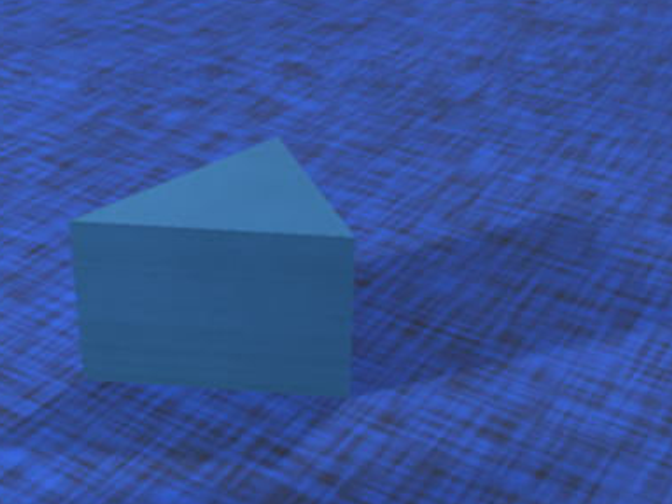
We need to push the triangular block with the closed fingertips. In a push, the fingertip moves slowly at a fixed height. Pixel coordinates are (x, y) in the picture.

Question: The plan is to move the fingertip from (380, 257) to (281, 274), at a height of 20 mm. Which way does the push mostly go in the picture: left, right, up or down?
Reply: left

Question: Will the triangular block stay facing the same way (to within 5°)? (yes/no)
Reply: yes
